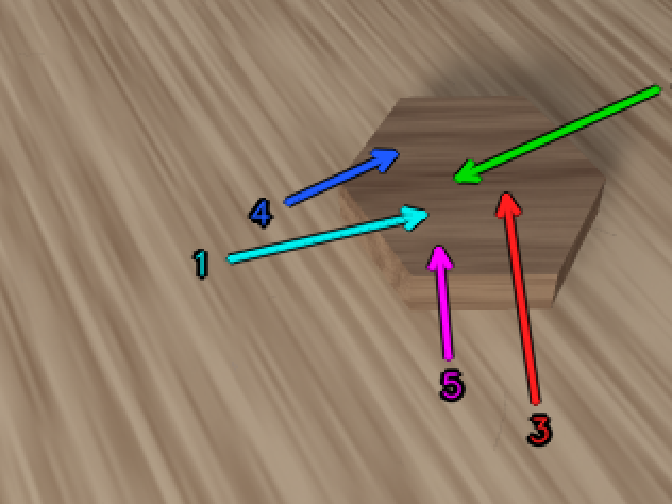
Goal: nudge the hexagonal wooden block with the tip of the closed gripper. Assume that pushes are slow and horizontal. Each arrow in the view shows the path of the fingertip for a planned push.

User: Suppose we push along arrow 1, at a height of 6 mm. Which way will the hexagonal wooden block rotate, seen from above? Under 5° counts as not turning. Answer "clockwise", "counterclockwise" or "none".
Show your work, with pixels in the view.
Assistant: The push goes from (230, 259) to (422, 214).
In the view, it goes mostly right.
The center of mass is at (470, 196). Projected to the push's height, it's at (470, 203).
The push's line passes through the center of mass.
Pushing right, through the center of mass, slides it with almost no turn.
Answer: none
